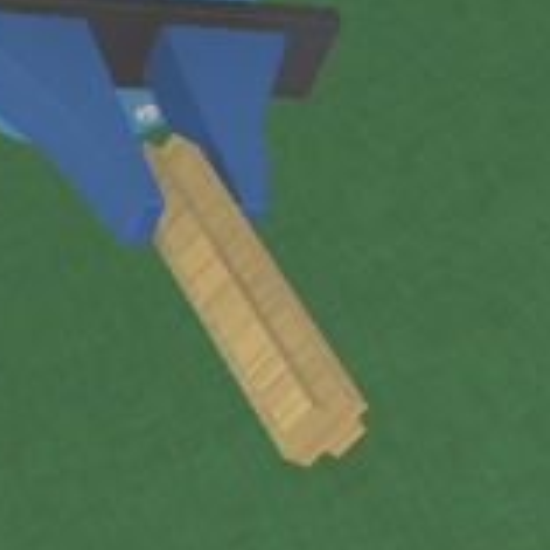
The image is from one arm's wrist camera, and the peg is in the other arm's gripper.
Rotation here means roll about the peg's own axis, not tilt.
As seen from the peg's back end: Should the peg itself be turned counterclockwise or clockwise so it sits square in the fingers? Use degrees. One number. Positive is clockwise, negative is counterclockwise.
26.4

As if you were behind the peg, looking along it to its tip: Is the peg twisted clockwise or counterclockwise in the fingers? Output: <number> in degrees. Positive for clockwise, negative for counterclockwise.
-26.4
